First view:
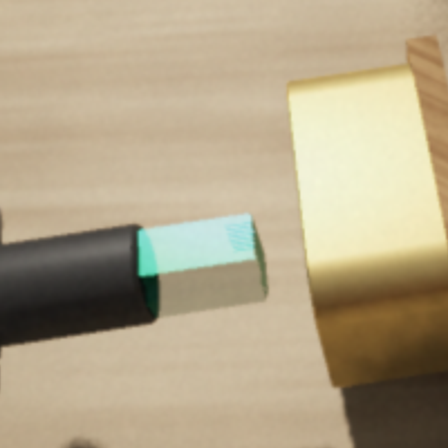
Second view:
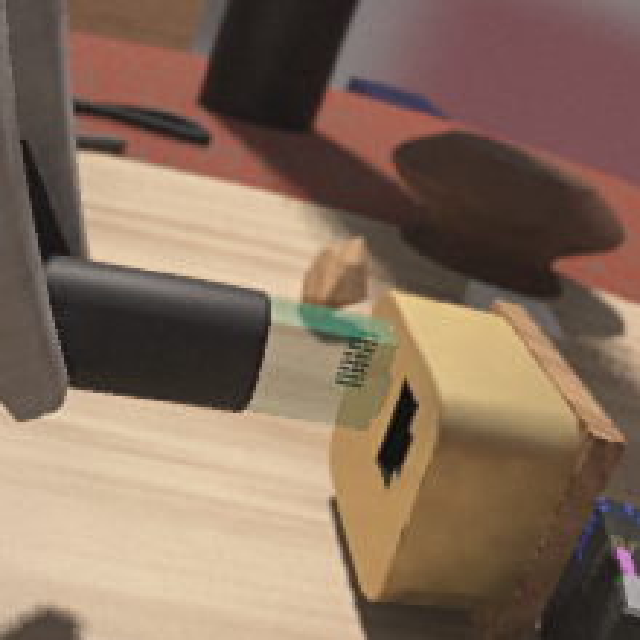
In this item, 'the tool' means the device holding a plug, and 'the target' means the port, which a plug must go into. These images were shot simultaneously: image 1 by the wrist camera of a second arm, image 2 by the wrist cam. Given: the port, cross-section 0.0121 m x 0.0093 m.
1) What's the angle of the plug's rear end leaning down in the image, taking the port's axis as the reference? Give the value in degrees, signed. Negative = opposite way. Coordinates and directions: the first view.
0

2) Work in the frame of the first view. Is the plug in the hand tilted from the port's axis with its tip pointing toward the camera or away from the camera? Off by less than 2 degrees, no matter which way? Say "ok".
ok

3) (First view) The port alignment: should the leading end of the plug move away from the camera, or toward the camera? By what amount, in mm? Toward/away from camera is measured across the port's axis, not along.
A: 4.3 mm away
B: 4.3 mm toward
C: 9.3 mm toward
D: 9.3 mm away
D

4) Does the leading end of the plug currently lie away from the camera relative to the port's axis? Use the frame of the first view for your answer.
No

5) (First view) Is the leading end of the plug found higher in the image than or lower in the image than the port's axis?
Higher

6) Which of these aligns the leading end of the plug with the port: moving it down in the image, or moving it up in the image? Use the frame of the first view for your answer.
Down
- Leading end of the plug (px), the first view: [260, 256]
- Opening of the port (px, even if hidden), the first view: [310, 261]
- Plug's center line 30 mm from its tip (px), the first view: [35, 290]
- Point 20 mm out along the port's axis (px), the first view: [170, 283]
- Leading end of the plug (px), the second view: [378, 375]
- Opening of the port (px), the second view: [396, 433]
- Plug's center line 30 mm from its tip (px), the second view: [126, 331]
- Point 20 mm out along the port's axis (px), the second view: [243, 408]
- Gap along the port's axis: 5.9 mm
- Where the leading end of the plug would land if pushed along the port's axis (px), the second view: [424, 384]
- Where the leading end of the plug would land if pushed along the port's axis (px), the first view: [304, 249]

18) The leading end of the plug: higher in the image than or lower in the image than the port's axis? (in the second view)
Higher
